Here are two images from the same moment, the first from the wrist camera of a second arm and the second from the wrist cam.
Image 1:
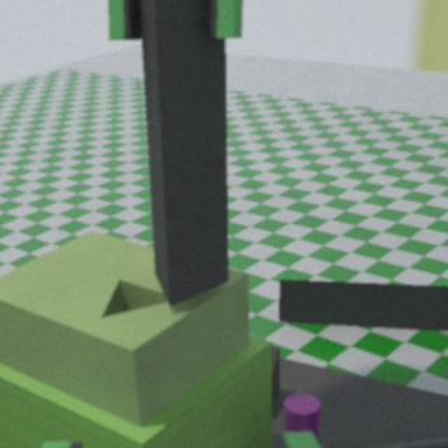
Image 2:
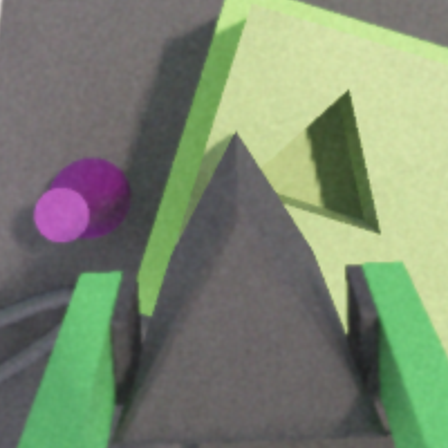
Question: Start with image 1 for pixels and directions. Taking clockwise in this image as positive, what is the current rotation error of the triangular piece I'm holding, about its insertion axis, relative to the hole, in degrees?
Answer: -20.3°
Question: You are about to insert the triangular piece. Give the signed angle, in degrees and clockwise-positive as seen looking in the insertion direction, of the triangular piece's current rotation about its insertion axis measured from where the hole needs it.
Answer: -20.3°
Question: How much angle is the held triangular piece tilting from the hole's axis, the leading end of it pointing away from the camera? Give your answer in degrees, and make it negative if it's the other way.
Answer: -2.5
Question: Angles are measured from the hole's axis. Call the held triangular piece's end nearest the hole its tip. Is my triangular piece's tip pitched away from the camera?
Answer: No.
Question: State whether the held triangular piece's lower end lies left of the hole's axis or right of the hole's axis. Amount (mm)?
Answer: 17 mm right
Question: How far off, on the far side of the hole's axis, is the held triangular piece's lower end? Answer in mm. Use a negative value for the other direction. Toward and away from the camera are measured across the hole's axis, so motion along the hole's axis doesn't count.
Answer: +1
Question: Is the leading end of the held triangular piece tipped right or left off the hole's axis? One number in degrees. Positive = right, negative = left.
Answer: -1.2
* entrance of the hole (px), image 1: [133, 298]
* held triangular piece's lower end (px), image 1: [184, 288]
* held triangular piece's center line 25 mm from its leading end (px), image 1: [181, 217]
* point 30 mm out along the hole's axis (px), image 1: [125, 213]
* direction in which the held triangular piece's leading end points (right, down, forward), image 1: [0.06, 0.88, 0.47]
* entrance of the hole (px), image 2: [322, 170]
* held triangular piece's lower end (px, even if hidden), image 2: [239, 212]
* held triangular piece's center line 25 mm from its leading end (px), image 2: [240, 233]
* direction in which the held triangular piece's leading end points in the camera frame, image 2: [0.04, -0.07, 1.00]
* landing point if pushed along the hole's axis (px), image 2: [239, 211]
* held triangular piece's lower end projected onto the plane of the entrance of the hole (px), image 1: [184, 293]
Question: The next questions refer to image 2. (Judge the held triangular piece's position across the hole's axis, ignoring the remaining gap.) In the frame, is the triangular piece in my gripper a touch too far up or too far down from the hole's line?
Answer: down
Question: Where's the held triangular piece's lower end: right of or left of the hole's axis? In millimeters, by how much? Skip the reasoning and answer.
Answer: 15 mm left
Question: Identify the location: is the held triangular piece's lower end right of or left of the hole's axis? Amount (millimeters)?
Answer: 15 mm left
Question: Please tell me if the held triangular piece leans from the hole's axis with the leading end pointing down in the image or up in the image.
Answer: up
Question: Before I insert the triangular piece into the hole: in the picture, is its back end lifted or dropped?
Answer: Dropped
